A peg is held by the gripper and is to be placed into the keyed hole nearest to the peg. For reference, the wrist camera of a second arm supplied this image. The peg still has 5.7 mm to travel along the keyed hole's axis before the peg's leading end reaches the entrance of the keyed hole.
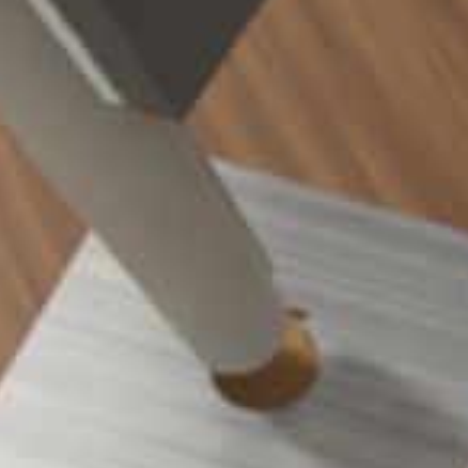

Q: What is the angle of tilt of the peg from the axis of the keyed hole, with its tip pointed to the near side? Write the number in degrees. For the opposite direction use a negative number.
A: -4

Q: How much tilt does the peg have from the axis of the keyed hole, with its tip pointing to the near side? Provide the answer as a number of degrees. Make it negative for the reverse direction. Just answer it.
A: -4

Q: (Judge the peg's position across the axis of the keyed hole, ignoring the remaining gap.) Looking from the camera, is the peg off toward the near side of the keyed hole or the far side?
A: Far side

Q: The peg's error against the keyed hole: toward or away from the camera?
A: Away

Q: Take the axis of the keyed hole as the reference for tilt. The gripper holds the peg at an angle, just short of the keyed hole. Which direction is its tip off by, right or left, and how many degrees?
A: Right, 11 degrees

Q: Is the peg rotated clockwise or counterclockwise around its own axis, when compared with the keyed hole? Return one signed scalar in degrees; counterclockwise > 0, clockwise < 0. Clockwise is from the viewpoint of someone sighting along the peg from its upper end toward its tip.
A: 0

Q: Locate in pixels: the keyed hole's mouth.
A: (264, 363)

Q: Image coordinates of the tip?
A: (240, 328)

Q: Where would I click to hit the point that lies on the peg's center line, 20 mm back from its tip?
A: (164, 222)

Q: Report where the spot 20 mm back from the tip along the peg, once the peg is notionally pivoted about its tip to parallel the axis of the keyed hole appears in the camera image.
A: (202, 199)

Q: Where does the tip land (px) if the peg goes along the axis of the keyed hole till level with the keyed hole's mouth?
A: (249, 358)
